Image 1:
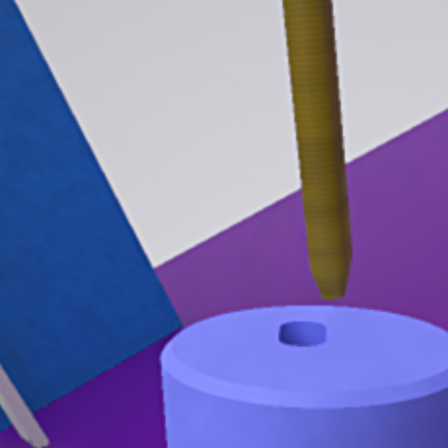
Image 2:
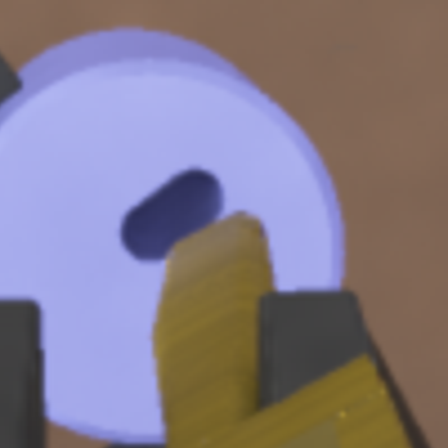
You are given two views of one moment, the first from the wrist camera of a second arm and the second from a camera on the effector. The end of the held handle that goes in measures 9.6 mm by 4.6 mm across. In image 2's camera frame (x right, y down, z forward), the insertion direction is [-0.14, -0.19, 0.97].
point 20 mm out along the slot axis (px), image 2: (188,252)
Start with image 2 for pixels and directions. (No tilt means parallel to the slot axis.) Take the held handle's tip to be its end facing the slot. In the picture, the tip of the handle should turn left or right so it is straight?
left
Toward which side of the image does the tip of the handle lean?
Right
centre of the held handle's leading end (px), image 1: (334,292)
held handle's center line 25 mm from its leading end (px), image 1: (314,69)
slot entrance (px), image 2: (172,215)
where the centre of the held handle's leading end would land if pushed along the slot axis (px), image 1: (334,329)
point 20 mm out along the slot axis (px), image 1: (301,161)
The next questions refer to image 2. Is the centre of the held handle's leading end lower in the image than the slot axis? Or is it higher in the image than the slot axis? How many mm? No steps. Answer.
lower, 2.0 mm
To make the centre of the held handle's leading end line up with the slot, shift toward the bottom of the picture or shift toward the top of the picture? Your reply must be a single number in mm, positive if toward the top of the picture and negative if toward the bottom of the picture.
2.0
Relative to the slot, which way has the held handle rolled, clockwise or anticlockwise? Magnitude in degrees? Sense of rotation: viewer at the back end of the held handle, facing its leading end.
clockwise, 8°
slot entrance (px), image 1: (302,333)
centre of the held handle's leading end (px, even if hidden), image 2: (217,244)
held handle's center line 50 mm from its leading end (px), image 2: (214,327)
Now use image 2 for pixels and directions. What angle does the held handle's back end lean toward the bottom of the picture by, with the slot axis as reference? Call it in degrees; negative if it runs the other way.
-3
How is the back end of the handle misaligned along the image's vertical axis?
Tilted up
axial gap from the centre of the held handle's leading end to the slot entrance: 4.6 mm
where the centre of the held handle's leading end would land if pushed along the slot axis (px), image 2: (212,236)
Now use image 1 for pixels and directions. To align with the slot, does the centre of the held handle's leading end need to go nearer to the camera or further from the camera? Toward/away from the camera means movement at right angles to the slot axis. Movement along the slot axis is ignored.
nearer
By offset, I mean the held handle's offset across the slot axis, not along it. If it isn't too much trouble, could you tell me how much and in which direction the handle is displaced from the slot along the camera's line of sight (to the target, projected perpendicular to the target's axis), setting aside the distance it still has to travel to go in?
1.8 mm away from the camera
